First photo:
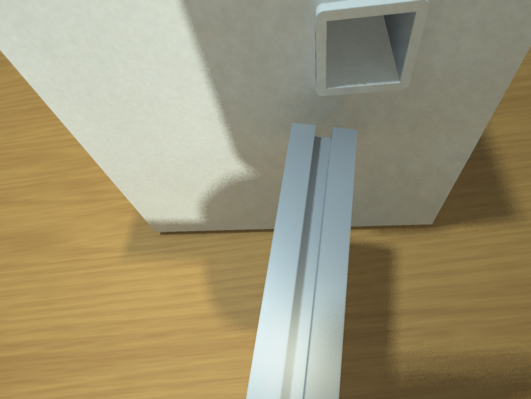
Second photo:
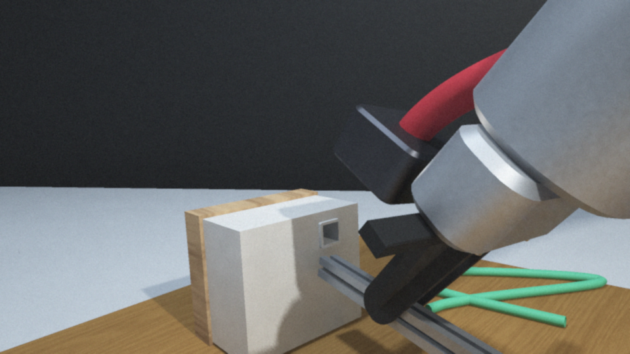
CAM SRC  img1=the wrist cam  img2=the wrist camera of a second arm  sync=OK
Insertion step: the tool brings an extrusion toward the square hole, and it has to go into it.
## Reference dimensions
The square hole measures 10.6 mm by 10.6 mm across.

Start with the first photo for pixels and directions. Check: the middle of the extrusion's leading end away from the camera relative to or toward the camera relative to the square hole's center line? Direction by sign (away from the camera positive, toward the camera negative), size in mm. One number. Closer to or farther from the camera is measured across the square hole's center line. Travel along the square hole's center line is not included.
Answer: 14
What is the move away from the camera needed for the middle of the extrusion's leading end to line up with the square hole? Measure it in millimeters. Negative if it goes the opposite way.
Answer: -14
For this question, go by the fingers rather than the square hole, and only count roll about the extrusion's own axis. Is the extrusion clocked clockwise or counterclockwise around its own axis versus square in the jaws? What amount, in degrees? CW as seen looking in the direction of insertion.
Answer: 0 degrees
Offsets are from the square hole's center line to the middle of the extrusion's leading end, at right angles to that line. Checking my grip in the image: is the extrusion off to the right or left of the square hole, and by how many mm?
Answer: Left, 8 mm
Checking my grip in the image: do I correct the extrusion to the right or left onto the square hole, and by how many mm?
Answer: Right, 8 mm
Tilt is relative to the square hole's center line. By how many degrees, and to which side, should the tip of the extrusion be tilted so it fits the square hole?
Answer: 9° to the left
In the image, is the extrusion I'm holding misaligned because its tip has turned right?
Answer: Yes
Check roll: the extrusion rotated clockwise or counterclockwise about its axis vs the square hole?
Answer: Clockwise
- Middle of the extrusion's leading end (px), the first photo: (320, 144)
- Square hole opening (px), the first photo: (366, 54)
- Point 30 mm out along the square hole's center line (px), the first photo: (404, 266)
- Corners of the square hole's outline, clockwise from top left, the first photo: (326, 21), (416, 11), (399, 82), (325, 88)
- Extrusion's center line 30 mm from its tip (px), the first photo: (298, 334)
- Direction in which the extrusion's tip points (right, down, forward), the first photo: [0.17, -0.89, 0.42]
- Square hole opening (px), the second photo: (330, 233)
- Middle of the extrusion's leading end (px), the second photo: (327, 265)
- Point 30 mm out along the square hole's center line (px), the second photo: (375, 245)
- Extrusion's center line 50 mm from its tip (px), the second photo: (395, 308)
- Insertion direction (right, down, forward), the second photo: [-0.65, -0.08, 0.76]
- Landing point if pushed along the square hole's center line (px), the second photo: (323, 263)
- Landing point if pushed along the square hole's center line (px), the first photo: (320, 131)
